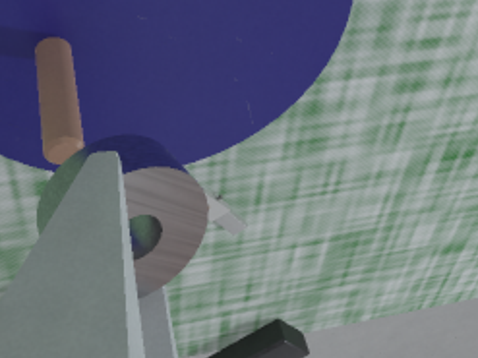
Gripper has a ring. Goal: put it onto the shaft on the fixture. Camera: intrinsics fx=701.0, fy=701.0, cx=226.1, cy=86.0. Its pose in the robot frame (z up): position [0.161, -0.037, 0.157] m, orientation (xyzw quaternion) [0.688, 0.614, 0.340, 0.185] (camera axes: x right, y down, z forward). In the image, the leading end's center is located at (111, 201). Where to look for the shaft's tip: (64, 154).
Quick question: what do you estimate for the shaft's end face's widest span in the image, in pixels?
32

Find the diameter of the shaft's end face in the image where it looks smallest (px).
21

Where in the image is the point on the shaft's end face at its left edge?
(48, 156)

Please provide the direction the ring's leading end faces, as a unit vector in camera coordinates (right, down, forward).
[-0.51, -0.41, 0.75]

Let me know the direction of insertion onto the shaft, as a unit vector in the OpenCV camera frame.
[-0.24, -0.67, 0.70]

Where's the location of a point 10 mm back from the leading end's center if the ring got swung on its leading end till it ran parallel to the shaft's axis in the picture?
(117, 241)

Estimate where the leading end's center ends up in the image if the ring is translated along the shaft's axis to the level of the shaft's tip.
(101, 143)

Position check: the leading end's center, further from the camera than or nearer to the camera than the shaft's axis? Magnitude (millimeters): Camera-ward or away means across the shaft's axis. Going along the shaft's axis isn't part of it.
1.7 mm nearer

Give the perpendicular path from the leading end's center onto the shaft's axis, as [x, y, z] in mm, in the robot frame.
[1.1, -8.4, 0.0]

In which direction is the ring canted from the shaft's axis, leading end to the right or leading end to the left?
Left

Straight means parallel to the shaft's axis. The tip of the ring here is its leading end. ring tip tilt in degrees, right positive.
-16

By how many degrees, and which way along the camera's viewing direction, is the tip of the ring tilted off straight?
14° away from the camera

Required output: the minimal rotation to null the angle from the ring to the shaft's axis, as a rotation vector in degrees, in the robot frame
[17, 13, 0]

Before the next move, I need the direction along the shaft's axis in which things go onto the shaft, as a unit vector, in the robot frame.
[0.00, 0.00, -1.00]

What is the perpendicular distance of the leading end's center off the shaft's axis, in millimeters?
8.5
